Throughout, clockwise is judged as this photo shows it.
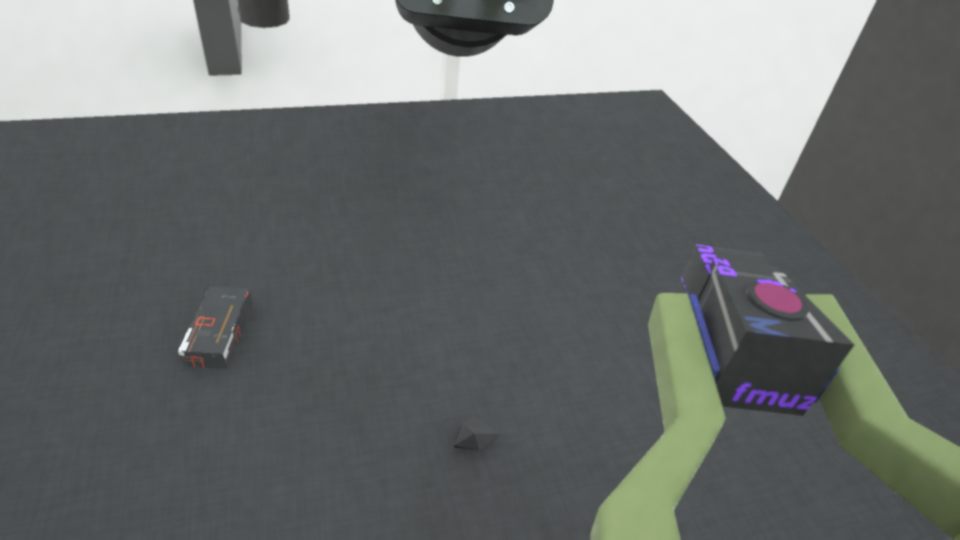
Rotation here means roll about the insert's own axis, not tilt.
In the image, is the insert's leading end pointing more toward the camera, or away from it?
away

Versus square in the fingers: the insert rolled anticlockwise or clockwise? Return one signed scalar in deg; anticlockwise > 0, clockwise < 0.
-8.8
